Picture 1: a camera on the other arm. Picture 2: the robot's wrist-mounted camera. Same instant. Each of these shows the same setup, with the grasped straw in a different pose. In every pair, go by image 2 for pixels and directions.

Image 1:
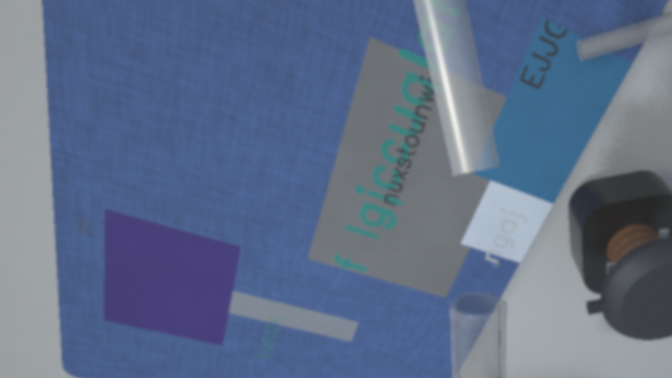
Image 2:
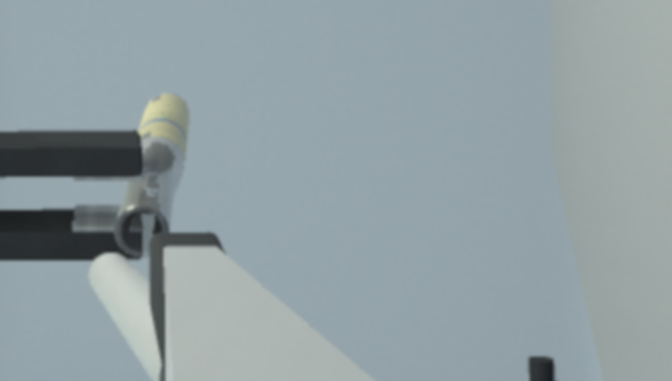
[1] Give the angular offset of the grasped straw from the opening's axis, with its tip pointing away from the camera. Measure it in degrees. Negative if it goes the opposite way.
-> 15

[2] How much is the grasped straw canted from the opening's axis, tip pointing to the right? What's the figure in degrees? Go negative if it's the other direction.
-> -9
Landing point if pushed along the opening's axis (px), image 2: (123, 230)

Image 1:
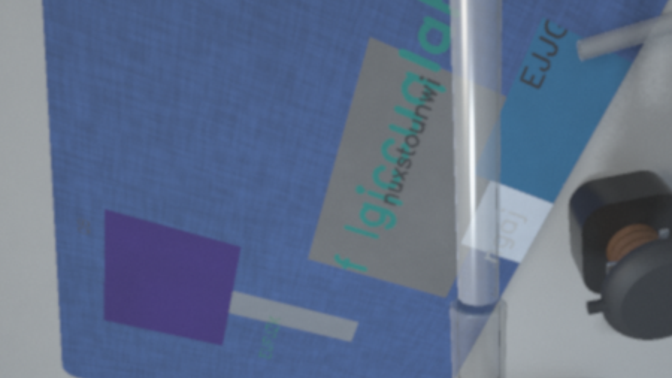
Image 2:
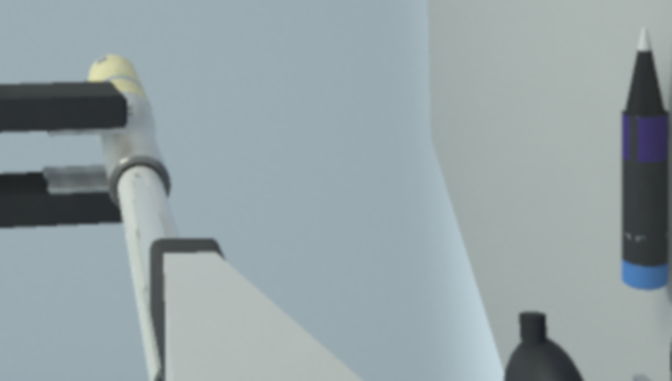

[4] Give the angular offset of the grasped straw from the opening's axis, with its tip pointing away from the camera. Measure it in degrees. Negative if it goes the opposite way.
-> 0

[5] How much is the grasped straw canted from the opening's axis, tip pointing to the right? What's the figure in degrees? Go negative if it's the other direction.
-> 0
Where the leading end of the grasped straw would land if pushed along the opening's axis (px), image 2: (139, 186)

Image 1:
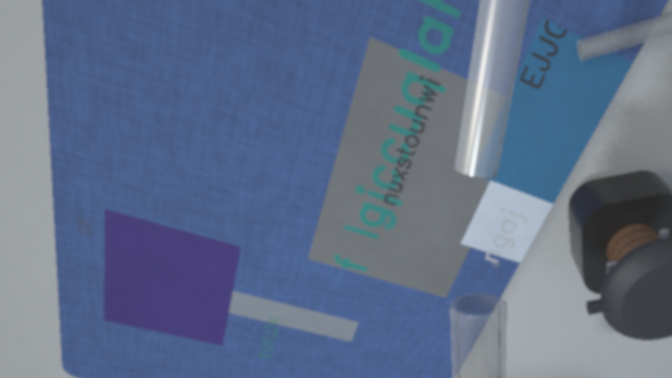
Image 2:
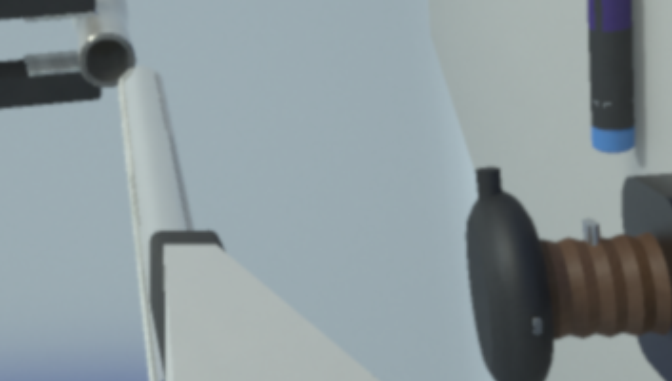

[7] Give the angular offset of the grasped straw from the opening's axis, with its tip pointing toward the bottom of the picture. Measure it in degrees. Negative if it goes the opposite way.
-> -10

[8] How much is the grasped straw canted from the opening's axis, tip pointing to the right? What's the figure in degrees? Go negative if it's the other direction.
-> 0
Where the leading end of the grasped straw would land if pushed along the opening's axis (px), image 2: (132, 57)
